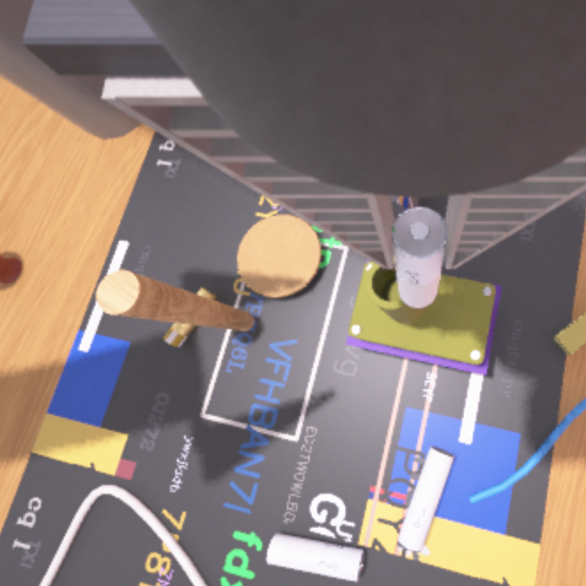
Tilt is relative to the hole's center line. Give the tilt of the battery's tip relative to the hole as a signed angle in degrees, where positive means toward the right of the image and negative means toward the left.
-5°
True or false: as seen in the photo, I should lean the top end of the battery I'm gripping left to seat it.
True
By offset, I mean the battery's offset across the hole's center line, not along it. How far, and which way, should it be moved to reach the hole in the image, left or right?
13.7 mm left
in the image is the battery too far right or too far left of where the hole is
too far right
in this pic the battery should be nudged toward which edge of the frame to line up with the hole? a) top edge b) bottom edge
a
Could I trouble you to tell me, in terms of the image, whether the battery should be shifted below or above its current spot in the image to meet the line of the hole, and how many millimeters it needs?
Above, 4.8 mm
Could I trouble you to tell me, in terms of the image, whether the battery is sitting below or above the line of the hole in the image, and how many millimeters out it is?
Below, 4.8 mm
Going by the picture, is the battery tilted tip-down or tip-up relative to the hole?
tip-down
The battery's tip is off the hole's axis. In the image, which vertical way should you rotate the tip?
Up
